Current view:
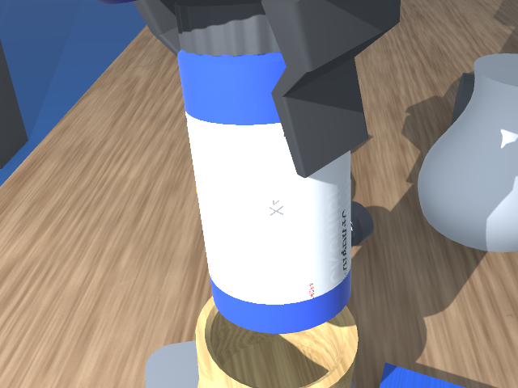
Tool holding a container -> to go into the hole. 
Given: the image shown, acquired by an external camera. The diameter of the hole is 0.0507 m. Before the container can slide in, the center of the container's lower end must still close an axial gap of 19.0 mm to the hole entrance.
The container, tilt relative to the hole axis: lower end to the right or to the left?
Right
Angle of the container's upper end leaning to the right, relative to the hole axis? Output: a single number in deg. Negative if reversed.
-5.8
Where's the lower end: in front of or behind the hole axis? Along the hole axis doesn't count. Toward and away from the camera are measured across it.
Behind
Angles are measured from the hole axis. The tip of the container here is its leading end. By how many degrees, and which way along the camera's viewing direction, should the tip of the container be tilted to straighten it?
8.9° away from the camera
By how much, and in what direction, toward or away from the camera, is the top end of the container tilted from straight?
8.9° away from the camera
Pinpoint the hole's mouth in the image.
(276, 328)
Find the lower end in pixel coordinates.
(281, 291)
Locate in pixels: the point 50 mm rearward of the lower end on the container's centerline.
(271, 164)
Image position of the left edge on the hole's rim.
(210, 325)
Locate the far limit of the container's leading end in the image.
(283, 257)
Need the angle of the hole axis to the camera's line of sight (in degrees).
40.8°
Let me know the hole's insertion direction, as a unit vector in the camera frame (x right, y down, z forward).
[0.00, 0.82, 0.57]
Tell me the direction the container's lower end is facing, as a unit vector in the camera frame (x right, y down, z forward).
[0.09, 0.90, 0.42]
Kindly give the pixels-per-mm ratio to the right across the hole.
2.6
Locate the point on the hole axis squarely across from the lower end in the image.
(277, 293)
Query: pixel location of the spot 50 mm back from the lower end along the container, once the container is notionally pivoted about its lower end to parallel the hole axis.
(287, 175)
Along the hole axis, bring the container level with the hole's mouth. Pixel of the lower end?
(280, 326)
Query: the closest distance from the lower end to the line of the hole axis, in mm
2 mm
